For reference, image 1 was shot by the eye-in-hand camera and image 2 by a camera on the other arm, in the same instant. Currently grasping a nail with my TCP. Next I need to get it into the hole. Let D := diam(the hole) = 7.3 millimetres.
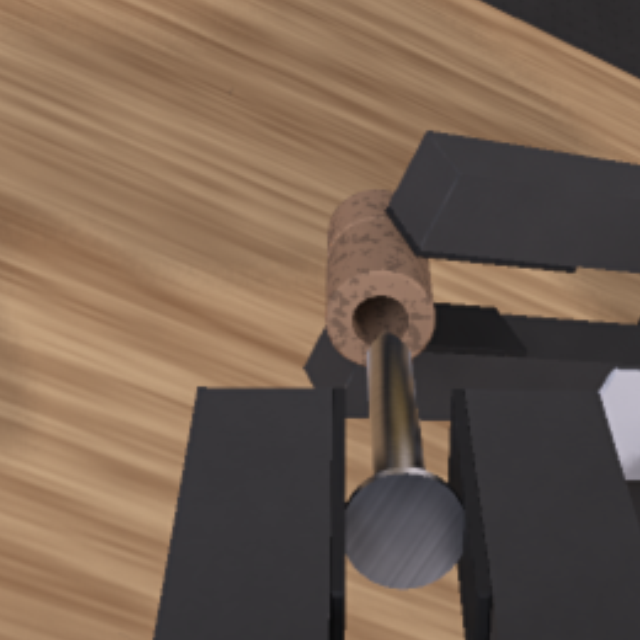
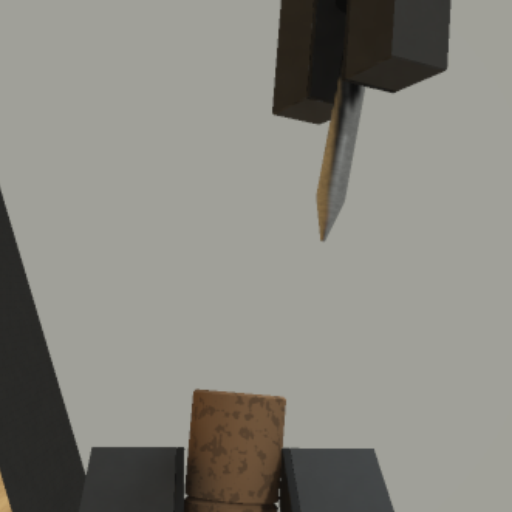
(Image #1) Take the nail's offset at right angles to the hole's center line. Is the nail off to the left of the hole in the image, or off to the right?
It's off to the right.
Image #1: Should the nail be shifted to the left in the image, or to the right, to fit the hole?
It should be shifted to the left.
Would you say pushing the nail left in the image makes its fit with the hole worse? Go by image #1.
No
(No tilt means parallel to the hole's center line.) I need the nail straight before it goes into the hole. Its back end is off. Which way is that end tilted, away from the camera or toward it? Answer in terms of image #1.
Toward the camera.
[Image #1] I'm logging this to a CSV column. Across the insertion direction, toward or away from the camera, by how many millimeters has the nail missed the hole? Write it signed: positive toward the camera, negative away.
12.5
